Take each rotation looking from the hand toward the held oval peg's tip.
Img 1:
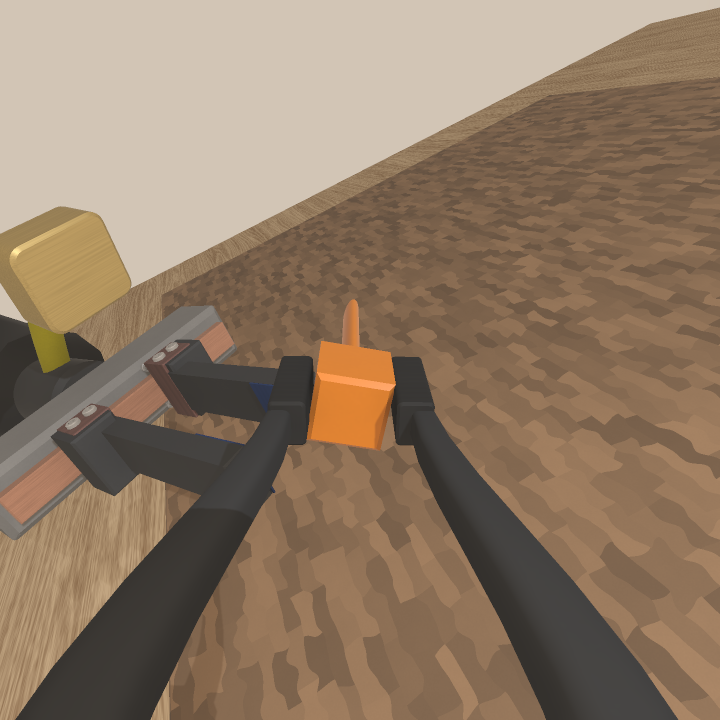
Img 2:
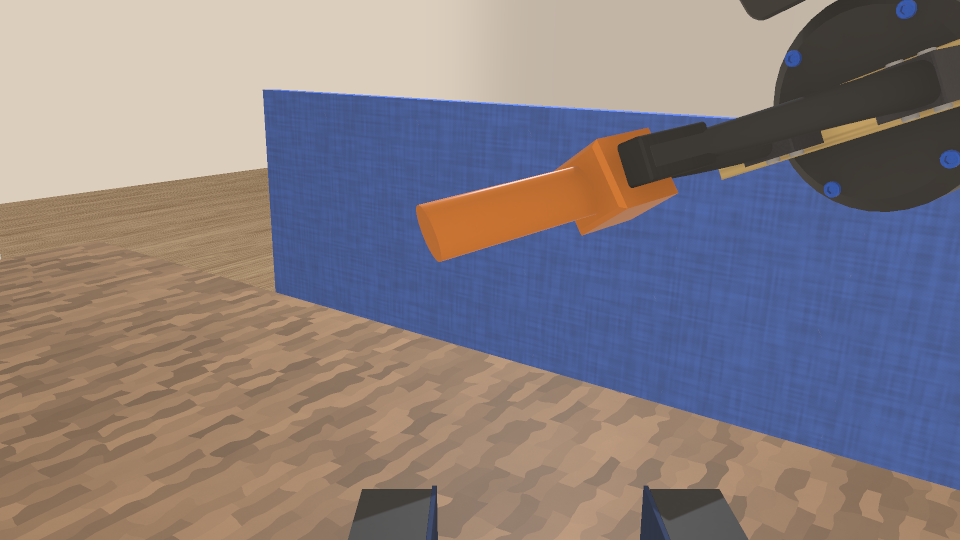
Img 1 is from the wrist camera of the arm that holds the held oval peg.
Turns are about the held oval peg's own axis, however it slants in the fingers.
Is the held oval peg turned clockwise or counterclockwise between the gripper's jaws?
clockwise
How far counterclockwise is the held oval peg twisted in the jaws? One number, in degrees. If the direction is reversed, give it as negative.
-10
